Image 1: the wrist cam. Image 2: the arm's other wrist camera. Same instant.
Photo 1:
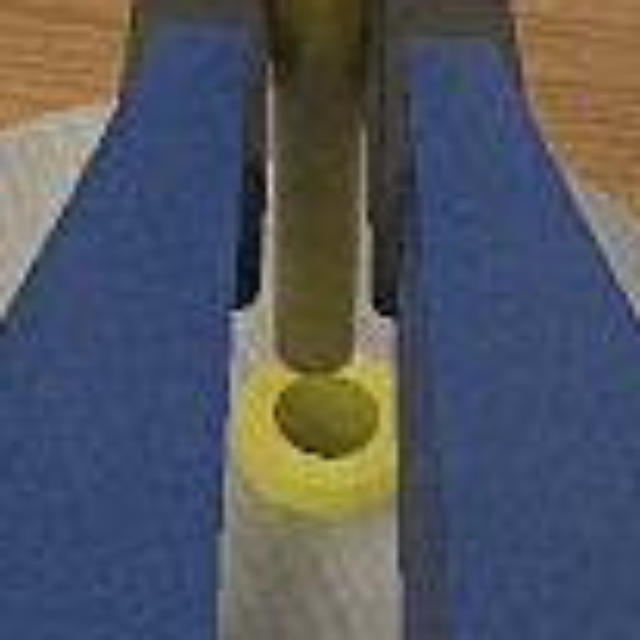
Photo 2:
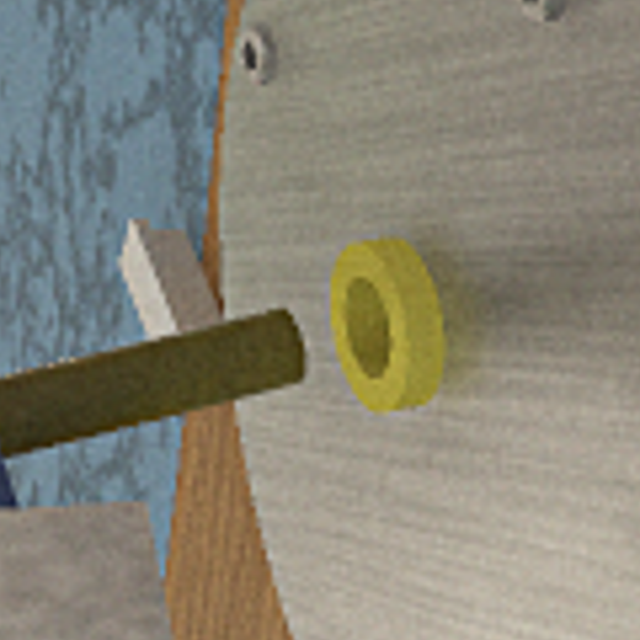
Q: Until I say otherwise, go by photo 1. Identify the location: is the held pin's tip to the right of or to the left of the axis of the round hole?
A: Left
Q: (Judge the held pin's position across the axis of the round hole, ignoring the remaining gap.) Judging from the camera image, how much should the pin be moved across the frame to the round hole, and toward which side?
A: 2 mm toward the right
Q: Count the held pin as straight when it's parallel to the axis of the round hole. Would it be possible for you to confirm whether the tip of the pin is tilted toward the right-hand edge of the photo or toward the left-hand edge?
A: It is tilted toward the right-hand edge.
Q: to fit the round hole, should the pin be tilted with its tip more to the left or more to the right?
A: left
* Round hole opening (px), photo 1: (327, 415)
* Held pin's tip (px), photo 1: (314, 343)
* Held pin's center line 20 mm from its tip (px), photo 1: (317, 175)
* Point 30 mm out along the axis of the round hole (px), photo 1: (362, 168)
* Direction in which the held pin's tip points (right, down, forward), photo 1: [0.04, 0.76, 0.65]
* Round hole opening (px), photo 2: (367, 328)
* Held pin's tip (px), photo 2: (289, 345)
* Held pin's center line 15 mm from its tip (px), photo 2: (128, 386)
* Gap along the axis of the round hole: 6 mm
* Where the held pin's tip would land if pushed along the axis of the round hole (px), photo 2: (354, 334)
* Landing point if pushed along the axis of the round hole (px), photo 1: (307, 390)
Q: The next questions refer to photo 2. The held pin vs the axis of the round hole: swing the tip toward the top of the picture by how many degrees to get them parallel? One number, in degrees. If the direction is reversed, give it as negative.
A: -4
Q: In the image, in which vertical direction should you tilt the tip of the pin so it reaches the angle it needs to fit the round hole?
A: Down
